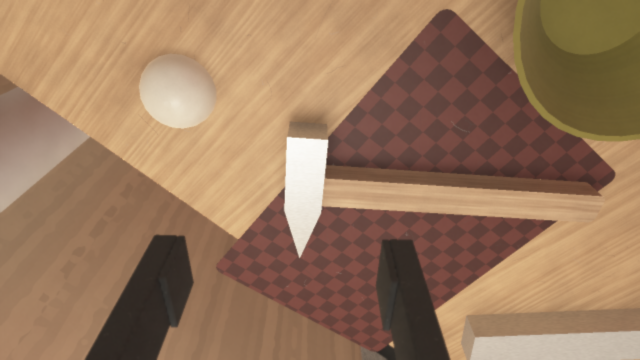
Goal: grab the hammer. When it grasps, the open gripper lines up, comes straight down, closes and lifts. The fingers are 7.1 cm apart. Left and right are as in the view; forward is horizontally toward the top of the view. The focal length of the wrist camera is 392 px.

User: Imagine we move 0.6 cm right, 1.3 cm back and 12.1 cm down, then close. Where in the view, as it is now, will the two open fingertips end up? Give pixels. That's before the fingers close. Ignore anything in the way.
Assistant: (253, 146) and (361, 149)

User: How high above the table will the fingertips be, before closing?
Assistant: 3.4 cm

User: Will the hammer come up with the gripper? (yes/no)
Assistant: no
